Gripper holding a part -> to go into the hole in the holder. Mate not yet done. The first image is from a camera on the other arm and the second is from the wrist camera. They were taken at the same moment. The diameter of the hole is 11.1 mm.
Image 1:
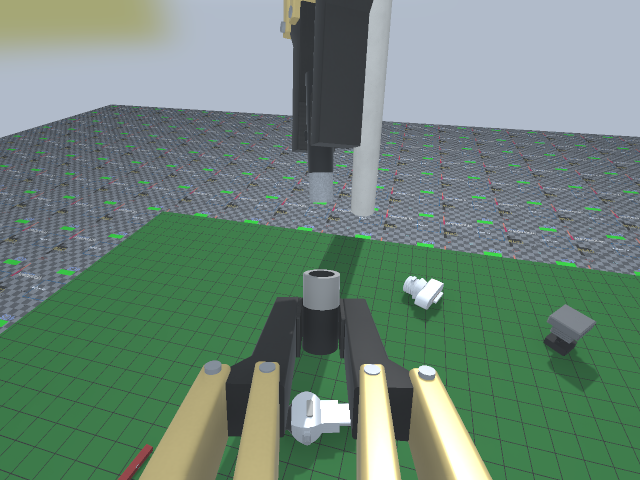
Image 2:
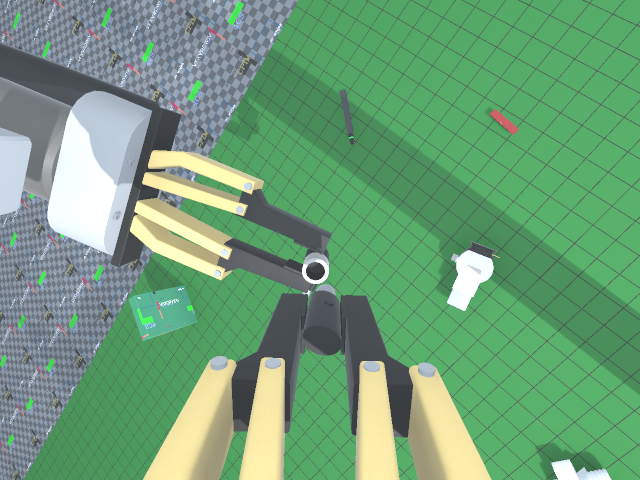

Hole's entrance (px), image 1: (321, 273)
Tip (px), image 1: (321, 201)
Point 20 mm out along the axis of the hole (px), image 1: (322, 226)
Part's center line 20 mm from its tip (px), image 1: (320, 153)
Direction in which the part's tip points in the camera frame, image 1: [0.02, 0.98, 0.18]
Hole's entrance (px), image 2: (315, 271)
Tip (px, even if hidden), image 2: (325, 293)
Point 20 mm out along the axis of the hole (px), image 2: (313, 283)
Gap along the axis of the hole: 30.0 mm
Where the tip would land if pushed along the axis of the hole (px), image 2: (326, 274)
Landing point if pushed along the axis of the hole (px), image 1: (320, 270)

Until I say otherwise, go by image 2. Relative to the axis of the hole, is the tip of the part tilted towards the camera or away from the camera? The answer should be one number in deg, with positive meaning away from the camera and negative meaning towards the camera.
2.8

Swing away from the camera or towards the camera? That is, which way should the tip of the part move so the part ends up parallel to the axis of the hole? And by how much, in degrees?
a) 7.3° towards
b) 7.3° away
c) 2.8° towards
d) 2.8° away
c

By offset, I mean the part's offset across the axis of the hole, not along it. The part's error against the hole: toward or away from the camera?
Away
